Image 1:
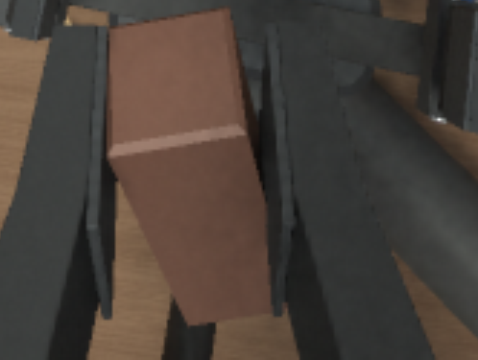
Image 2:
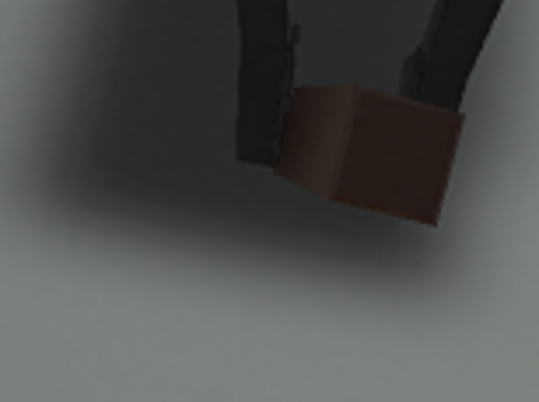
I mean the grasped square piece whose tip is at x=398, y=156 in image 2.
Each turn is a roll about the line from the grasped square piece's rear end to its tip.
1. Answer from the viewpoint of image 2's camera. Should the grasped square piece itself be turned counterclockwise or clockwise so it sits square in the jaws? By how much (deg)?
5 degrees counterclockwise
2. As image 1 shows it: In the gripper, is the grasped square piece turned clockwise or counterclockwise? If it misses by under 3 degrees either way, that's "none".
counterclockwise
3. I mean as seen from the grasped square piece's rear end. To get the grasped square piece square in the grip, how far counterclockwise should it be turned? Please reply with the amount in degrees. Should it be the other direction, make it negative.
-5
